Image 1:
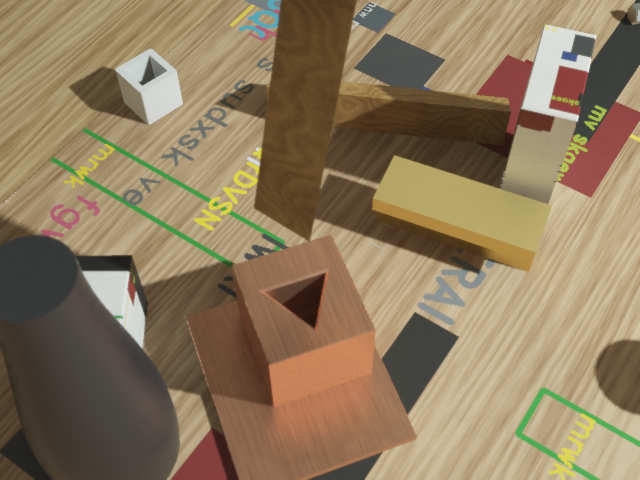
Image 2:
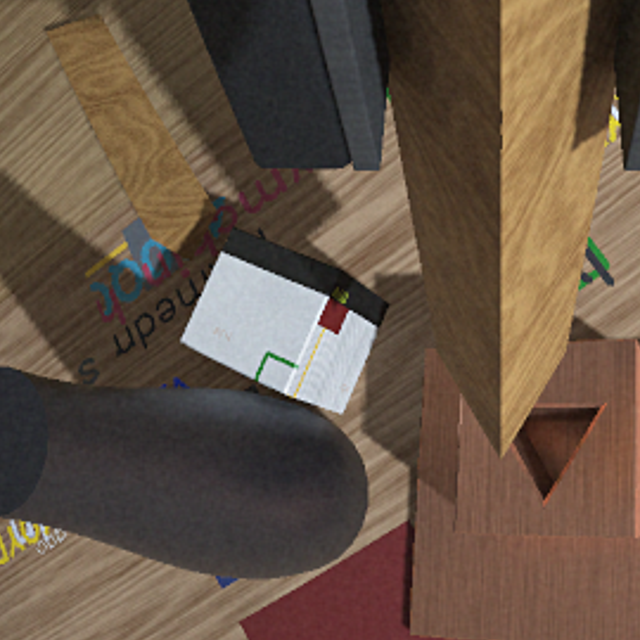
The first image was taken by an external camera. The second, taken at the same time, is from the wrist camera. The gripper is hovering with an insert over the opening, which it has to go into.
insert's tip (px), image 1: (293, 215)
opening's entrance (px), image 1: (301, 296)
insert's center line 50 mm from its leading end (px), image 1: (316, 83)
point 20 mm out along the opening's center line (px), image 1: (300, 266)
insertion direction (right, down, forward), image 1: [0.01, 0.57, 0.82]
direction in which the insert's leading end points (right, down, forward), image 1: [-0.15, 0.73, 0.66]
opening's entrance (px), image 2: (545, 438)
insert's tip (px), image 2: (501, 387)
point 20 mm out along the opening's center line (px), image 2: (526, 428)
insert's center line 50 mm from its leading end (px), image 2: (501, 263)
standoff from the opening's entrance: 42.9 mm
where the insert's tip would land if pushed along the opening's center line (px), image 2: (546, 416)
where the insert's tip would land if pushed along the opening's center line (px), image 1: (297, 285)
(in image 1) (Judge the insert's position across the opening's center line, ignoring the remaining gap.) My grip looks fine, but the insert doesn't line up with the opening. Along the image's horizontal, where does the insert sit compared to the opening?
To the left of it.
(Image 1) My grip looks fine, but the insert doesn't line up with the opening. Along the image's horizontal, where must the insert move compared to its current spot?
To the right of it.
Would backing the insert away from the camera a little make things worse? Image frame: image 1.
Yes
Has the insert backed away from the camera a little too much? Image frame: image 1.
Yes
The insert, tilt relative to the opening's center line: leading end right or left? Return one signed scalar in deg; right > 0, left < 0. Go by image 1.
-10
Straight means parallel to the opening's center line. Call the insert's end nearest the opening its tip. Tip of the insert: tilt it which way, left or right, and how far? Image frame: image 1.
10° to the right
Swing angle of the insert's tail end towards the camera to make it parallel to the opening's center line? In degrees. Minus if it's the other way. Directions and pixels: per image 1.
13
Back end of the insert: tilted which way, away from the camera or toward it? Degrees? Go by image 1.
Away from the camera, 13°
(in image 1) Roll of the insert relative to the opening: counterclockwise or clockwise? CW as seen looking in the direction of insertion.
counterclockwise
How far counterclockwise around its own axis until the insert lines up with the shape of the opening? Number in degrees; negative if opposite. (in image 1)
-3
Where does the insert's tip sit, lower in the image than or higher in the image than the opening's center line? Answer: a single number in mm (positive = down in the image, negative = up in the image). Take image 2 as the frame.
-4.9
